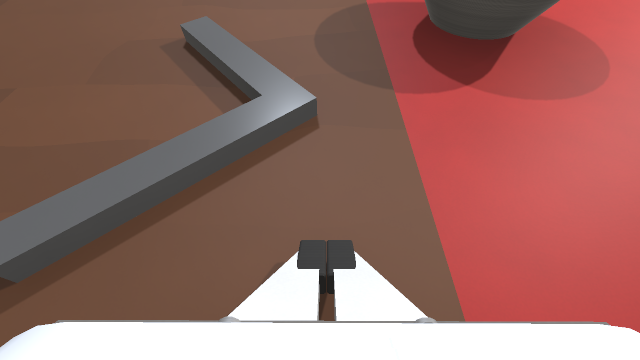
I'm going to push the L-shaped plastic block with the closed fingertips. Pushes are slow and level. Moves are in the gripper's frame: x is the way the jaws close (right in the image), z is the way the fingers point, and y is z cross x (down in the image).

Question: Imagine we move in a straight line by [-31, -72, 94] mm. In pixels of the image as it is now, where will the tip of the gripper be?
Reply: [274, 66]

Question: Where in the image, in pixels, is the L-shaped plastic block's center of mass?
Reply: [208, 107]

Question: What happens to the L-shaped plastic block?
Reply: It slides, and turns counterclockwise by about 25° (seen from above).
